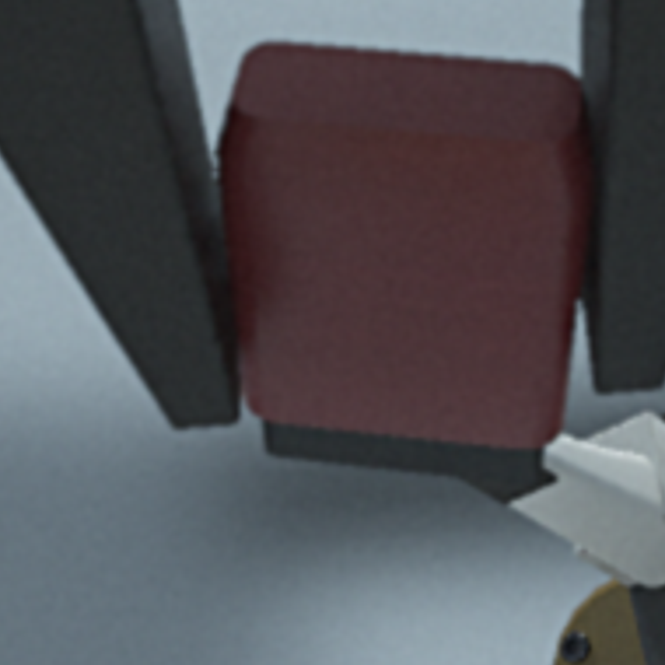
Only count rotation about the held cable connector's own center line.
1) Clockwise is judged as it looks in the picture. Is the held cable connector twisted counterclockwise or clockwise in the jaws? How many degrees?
11° clockwise

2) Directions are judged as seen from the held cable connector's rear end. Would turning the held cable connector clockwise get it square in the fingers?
no
